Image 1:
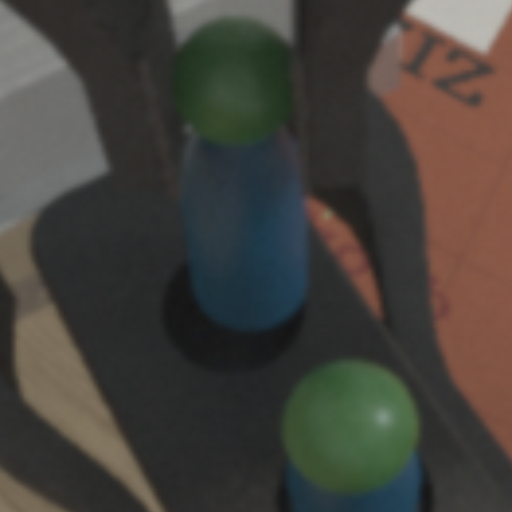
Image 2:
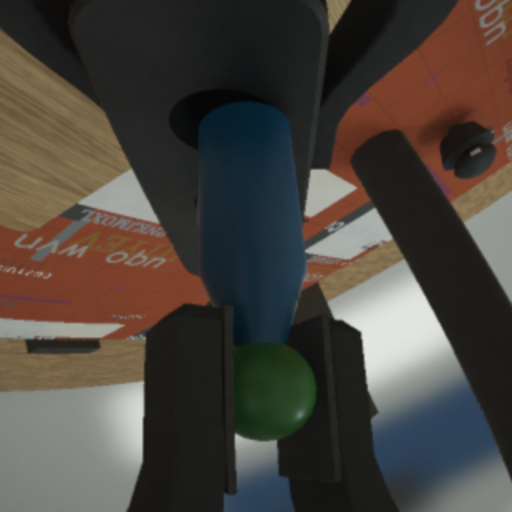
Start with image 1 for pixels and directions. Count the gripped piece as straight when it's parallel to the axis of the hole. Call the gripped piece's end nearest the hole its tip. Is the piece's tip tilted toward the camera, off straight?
Yes.
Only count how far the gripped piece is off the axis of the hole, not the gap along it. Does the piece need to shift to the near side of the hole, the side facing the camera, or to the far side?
near
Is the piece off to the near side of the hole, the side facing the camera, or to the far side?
far
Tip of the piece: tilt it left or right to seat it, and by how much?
Right by 4°
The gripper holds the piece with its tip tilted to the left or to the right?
The tip is tilted to the left.
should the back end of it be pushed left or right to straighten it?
left
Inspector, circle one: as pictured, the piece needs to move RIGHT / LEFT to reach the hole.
Left
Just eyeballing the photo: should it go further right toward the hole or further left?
It should go further left.
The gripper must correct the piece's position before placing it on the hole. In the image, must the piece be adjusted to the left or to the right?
To the left
